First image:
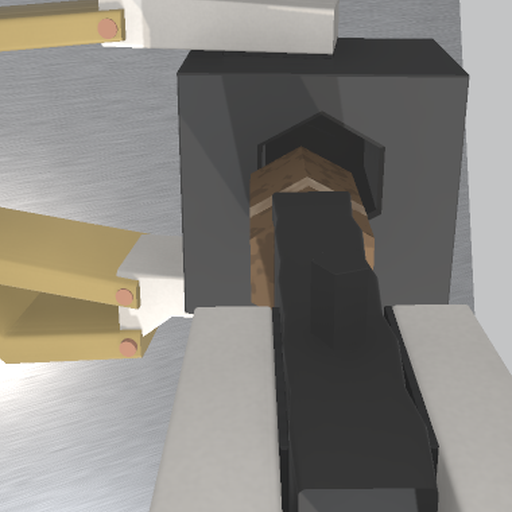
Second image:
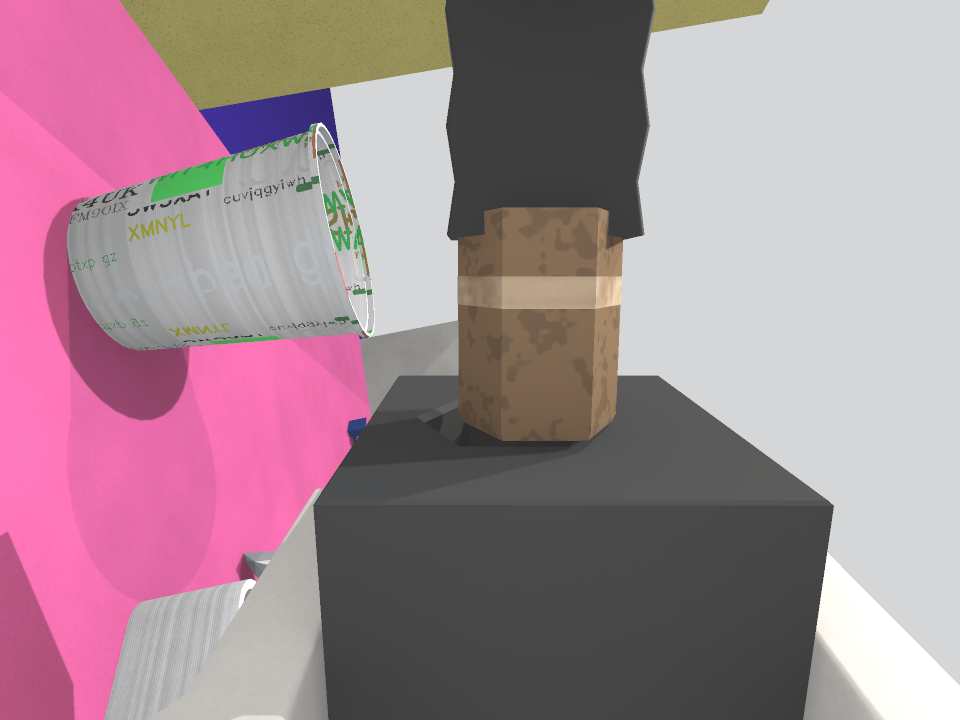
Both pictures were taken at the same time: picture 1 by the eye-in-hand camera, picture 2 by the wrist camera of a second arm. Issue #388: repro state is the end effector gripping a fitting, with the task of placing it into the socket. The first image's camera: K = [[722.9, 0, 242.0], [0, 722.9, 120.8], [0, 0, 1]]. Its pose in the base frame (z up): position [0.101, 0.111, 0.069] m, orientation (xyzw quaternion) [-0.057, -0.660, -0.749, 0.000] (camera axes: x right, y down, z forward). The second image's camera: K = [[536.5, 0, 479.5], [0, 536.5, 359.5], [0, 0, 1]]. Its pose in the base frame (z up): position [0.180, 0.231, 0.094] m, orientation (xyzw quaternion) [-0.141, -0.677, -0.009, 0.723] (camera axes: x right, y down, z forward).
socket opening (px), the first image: (320, 179)
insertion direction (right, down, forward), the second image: [0.00, 0.98, 0.20]
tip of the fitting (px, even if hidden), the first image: (300, 197)
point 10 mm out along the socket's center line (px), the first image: (322, 199)
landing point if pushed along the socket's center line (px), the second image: (537, 425)
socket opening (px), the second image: (510, 417)

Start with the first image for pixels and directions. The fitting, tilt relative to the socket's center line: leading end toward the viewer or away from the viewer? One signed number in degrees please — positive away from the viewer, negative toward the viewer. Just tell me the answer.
0

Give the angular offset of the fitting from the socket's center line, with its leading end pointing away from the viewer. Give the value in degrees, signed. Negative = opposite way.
0

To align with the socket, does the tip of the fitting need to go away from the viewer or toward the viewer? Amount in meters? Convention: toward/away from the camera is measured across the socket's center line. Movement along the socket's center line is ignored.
toward, 0.003 m

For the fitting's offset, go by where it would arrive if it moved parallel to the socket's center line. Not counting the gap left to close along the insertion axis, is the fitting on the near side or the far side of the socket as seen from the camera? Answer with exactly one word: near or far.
far
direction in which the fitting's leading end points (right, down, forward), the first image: [0.01, -0.31, 0.95]
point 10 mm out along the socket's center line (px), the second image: (511, 355)
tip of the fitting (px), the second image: (537, 421)
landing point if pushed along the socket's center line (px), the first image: (300, 196)

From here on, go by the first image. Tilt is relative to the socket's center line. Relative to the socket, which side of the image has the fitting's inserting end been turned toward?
Left
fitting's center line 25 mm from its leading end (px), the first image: (309, 255)
